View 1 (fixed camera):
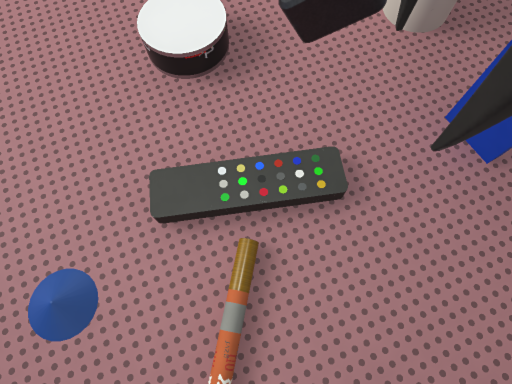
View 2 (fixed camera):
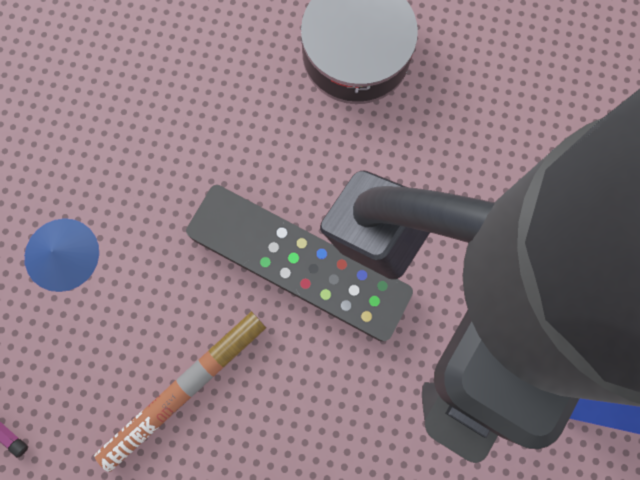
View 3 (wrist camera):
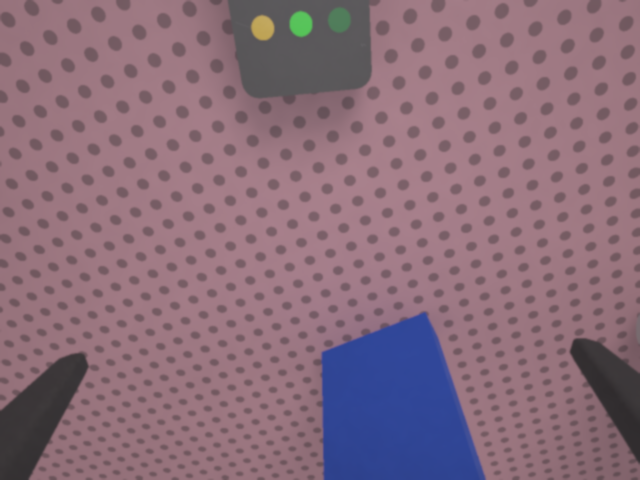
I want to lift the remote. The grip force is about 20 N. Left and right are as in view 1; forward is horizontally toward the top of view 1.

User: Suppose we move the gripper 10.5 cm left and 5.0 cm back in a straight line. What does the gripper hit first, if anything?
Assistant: Nothing
